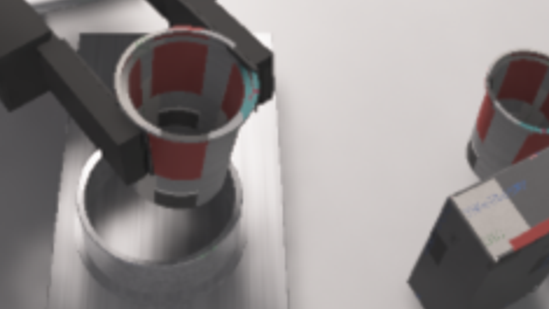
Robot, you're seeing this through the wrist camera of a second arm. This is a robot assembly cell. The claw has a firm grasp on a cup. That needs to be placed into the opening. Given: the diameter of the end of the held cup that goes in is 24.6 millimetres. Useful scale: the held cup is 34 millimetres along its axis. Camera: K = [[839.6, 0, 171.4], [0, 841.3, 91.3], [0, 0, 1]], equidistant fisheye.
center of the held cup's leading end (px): (176,165)
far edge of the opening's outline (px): (157,131)
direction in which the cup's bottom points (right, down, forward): [-0.06, 0.60, 0.80]
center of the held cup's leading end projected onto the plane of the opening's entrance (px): (177,173)
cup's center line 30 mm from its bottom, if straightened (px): (175,88)
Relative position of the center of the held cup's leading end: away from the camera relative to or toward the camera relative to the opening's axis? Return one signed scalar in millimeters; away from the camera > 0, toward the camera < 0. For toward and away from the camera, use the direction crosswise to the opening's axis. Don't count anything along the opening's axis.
5.4
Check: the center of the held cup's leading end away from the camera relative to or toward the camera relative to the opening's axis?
away
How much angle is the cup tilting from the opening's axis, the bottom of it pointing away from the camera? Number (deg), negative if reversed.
2
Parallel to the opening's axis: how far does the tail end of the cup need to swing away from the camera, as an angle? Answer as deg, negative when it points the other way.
2
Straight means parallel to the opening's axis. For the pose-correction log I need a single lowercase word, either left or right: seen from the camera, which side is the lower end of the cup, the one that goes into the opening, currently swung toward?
left
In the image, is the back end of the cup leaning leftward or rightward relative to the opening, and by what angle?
Rightward, 4°
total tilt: 5 deg
